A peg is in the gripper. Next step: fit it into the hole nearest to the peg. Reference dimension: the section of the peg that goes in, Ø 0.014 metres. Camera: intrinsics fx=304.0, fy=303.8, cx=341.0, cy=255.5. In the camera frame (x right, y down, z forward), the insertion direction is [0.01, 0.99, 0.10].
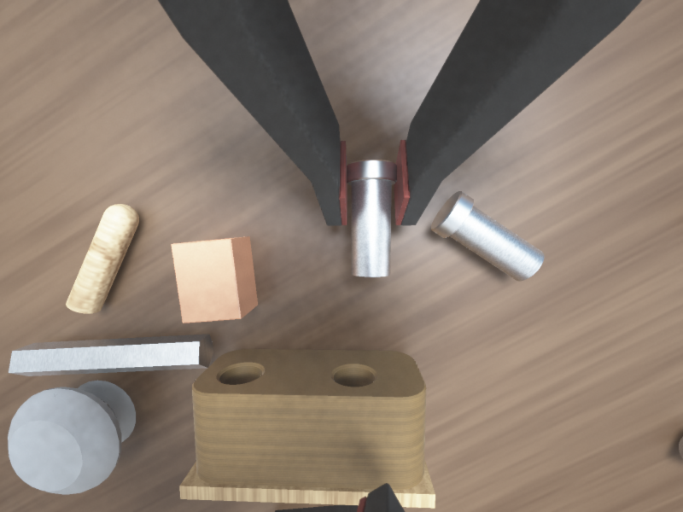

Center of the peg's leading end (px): [370, 274]
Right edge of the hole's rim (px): [374, 375]
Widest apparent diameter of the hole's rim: 41 px
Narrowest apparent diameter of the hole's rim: 20 px
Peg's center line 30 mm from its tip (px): [371, 189]
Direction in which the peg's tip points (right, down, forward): [0.00, 1.00, 0.06]
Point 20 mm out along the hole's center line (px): [354, 320]
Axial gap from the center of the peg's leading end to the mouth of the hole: 35.5 mm
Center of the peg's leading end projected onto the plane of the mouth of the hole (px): [370, 369]
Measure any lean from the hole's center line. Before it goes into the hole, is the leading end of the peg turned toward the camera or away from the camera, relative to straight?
toward
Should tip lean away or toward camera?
away
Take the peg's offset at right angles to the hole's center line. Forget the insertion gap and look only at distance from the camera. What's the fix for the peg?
Move it toward the camera.
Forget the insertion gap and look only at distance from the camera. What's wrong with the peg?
Too far from the camera.
